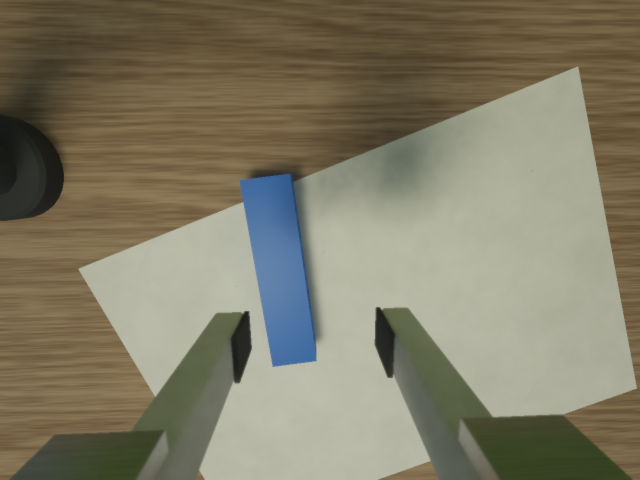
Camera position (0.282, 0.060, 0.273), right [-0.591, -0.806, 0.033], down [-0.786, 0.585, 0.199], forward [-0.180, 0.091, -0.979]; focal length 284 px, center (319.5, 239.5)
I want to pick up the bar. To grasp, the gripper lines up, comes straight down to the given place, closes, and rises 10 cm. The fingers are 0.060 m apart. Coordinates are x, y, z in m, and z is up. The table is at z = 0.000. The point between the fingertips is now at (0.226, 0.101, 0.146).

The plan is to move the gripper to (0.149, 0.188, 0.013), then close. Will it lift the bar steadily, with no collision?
No

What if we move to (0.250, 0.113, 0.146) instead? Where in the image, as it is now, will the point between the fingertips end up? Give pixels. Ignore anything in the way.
(259, 304)

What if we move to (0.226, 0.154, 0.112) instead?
(243, 348)

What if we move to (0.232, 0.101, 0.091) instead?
(306, 279)

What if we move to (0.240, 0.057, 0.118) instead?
(359, 239)

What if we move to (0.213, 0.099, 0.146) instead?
(330, 344)

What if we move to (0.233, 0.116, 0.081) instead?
(288, 286)

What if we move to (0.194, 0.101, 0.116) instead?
(343, 341)

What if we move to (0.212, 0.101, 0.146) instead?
(329, 347)
